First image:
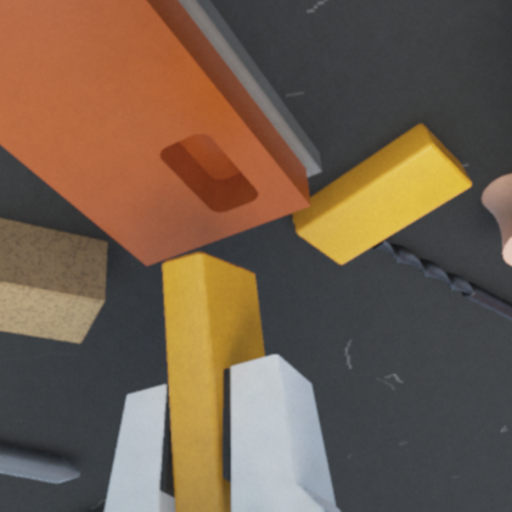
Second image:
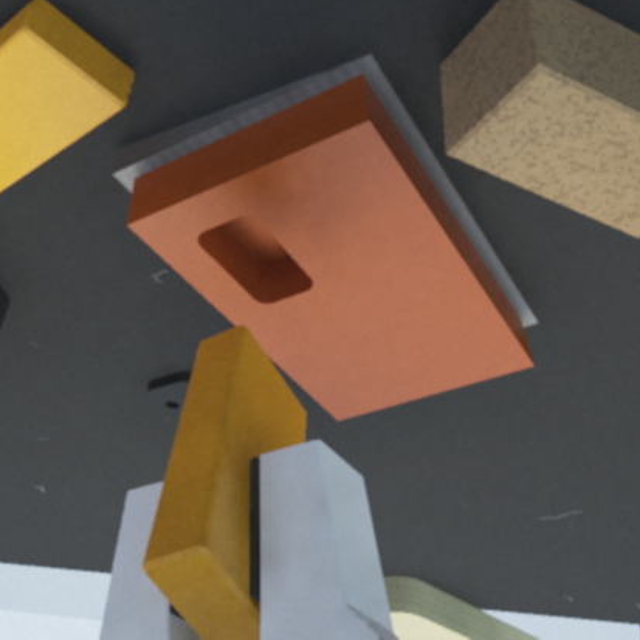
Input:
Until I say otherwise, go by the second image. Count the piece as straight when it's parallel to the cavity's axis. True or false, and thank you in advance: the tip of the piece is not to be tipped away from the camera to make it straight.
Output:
True

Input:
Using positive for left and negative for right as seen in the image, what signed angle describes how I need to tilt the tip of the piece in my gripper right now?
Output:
6°

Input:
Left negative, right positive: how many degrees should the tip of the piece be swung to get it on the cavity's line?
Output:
-6°
